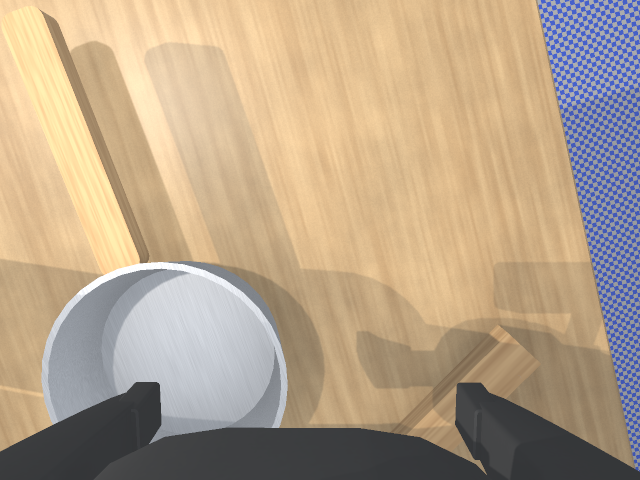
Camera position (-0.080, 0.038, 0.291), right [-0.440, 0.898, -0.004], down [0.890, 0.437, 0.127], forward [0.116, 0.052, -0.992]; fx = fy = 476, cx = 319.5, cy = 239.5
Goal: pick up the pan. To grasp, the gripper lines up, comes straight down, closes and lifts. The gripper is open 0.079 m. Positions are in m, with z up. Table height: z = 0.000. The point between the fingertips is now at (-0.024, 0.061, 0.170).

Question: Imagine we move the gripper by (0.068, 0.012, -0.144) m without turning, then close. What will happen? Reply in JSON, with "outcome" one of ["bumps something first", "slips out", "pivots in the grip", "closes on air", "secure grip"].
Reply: {"outcome": "pivots in the grip"}

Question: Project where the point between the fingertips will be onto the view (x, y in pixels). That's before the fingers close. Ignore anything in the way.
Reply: (282, 395)

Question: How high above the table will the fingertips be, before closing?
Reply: 0.026 m

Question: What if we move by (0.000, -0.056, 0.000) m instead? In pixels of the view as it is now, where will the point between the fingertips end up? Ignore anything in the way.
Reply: (116, 314)

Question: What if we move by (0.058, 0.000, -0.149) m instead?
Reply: (272, 368)
